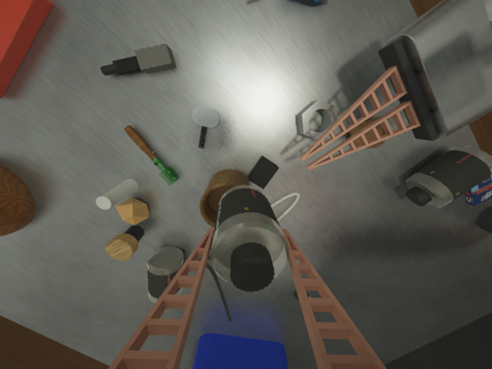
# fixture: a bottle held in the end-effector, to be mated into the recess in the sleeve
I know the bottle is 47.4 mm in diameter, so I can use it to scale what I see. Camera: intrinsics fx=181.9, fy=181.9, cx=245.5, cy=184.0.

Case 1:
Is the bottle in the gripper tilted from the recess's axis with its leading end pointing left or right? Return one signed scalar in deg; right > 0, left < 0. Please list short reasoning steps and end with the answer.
Leading end at (243, 208)
50 mm back along its center line: (248, 241)
If it were straight, that would be at (245, 242)
The difference has a component of 3.0 px right
At about 1.48 px/mm, that's 3.0 / 1.48 = 2.0 mm
Its tail end leans asin(2.0 / 50) = 2° that way, so its leading end points left
So: -2
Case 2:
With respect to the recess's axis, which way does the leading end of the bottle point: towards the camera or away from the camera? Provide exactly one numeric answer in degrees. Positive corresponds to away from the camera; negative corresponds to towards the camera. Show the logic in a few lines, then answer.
Leading end at (243, 208)
50 mm back along its center line: (248, 241)
If it were straight, that would be at (245, 242)
The difference has a component of 1.1 px towards the camera
At about 1.24 px/mm, that's 1.1 / 1.24 = 0.9 mm
Its tail end leans asin(0.9 / 50) = 1° that way, so its leading end points away from the camera
So: +1
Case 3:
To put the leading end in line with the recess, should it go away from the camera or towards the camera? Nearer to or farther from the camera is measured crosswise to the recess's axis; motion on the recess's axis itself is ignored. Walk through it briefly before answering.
Leading end at (243, 208), recess at (226, 208)
Gap along the axis ≈ 26.4 mm
Pushed straight in, it lands at (243, 196)
Its miss has a component of 12.7 px towards the camera
Scale that way ≈ 0.84 px/mm
Offset = 12.7 / 0.84 = 15.1 mm
So: away
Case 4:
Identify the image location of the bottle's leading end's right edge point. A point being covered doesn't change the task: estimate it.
(266, 209)
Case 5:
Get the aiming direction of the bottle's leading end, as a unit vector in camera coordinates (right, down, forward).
[-0.07, -0.33, 0.94]
